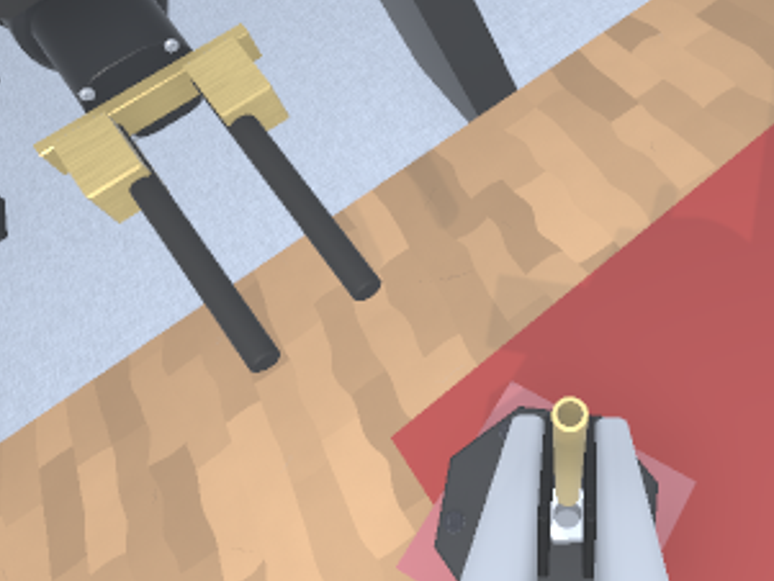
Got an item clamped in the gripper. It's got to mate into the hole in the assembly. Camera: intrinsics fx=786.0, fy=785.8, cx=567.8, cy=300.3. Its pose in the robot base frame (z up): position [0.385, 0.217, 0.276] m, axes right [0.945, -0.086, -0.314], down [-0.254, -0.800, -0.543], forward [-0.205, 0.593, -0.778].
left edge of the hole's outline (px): (553, 513)
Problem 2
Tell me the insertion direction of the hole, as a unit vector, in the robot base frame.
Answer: [-0.30, 0.22, -0.93]
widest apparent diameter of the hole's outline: 28 px
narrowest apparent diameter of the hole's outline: 28 px
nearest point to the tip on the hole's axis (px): (568, 491)
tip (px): (567, 494)
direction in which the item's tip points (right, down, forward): [-0.01, 0.41, 0.91]
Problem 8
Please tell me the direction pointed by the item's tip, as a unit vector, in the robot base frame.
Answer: [-0.30, 0.22, -0.93]
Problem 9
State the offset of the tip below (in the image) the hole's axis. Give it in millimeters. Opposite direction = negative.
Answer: 0.9
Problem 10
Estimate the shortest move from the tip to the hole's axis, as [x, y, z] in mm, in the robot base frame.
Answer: [0.2, 0.8, 0.1]
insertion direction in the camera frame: [-0.01, 0.41, 0.91]
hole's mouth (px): (567, 513)
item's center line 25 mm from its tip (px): (568, 475)
